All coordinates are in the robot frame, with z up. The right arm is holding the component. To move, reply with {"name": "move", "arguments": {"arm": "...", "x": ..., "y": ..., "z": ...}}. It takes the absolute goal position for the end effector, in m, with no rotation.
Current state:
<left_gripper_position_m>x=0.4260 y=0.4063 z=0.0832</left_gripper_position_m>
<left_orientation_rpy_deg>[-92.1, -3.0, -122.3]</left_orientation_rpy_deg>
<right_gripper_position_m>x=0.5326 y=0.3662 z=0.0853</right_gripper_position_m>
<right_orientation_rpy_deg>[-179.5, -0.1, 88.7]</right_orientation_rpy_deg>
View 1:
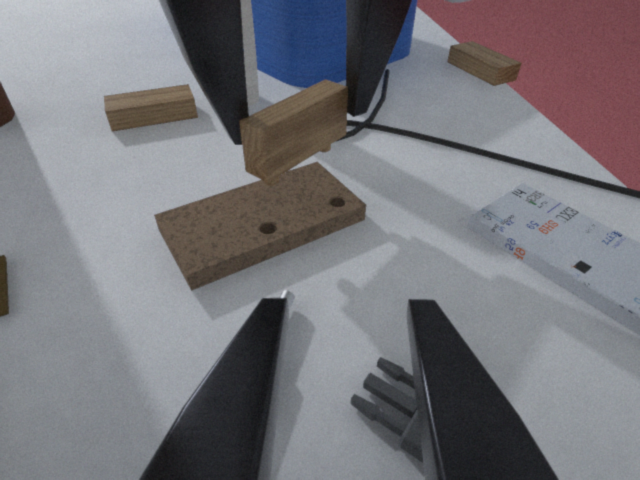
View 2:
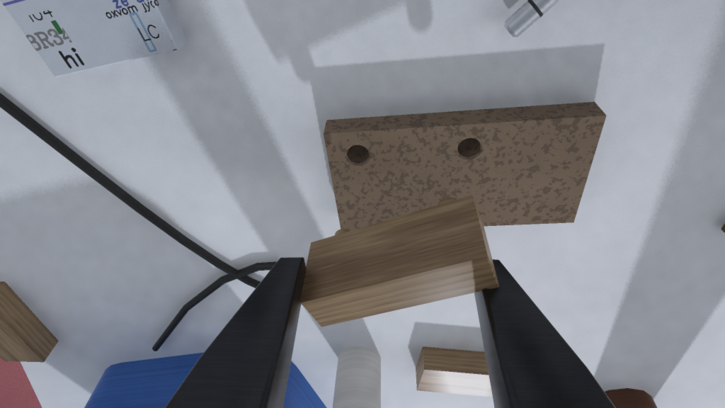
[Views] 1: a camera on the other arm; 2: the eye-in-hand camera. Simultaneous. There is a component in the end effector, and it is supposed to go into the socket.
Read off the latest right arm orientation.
[-179.5, -0.1, 88.7]

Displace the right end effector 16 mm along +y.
{"name": "move", "arguments": {"arm": "right", "x": 0.5326, "y": 0.3822, "z": 0.0853}}
